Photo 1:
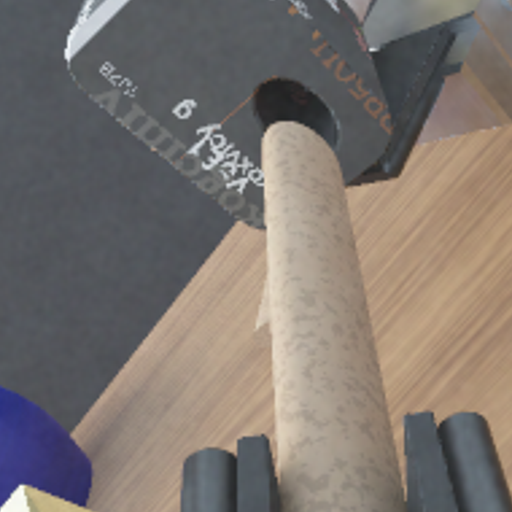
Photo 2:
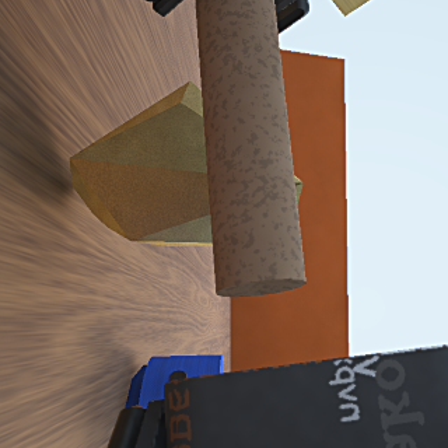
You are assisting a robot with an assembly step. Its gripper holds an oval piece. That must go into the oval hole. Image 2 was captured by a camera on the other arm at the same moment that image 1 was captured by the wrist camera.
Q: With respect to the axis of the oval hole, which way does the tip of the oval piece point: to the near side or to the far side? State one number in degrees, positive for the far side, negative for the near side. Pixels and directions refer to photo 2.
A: 0
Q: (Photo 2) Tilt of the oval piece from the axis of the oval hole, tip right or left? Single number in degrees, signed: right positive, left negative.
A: 0
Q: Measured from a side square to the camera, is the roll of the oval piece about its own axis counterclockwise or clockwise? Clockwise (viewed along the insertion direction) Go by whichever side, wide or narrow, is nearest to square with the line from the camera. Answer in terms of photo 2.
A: Clockwise
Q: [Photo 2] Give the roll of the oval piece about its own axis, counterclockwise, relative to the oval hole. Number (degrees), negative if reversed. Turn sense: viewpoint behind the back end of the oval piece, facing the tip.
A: -11
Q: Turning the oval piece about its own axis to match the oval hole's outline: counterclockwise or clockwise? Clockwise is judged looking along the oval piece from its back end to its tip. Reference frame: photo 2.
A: Counterclockwise
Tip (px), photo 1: (303, 165)
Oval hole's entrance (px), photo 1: (297, 120)
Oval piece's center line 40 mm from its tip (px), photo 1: (334, 413)
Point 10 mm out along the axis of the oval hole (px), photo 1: (302, 158)
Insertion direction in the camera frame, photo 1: [-0.16, -0.62, 0.76]
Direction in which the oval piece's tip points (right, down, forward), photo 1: [-0.16, -0.62, 0.76]
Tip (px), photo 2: (261, 288)
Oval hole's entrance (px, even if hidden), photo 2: (268, 372)
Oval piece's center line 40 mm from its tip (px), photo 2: (238, 43)
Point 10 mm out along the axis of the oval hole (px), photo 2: (262, 300)
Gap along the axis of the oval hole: 11.7 mm
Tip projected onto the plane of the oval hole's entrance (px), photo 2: (269, 372)
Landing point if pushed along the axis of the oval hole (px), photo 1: (297, 120)
